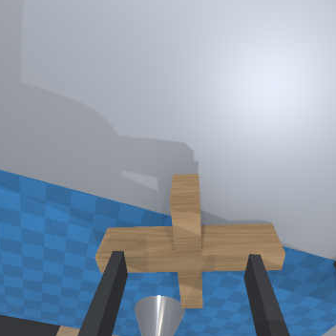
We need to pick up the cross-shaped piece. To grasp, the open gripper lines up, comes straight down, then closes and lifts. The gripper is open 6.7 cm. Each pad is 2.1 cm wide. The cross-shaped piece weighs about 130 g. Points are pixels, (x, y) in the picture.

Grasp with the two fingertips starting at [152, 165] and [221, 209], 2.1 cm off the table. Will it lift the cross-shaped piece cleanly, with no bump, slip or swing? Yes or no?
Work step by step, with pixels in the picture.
Way in: clear.
The fingers overlap it by 1.4 cm from their tips.
They meet a corner or a slope.
That's too steep for friction to hold.
Answer: No
